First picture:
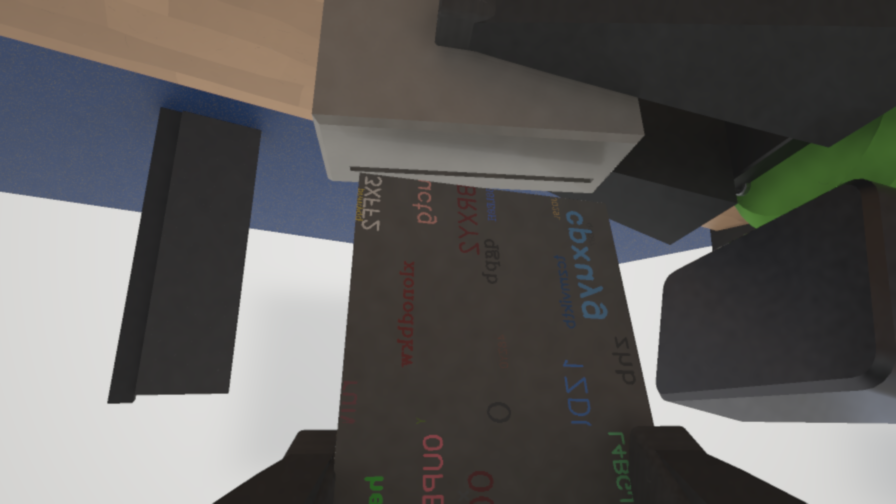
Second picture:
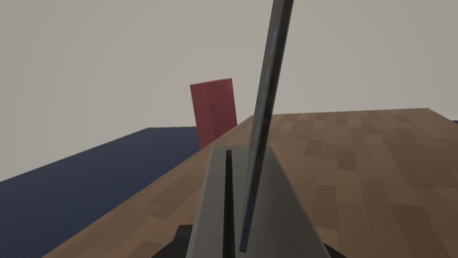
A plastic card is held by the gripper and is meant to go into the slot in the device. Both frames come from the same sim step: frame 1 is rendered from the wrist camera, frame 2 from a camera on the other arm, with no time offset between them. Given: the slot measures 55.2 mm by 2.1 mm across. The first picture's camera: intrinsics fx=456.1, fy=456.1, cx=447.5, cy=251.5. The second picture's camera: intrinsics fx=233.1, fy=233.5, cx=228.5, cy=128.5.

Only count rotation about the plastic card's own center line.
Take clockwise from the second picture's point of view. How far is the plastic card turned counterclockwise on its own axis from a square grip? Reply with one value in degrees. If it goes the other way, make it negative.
-15

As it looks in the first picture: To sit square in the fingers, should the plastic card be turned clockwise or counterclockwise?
counterclockwise

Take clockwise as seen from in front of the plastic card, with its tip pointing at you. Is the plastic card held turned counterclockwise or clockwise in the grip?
counterclockwise

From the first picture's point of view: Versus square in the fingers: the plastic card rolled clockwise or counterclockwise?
clockwise
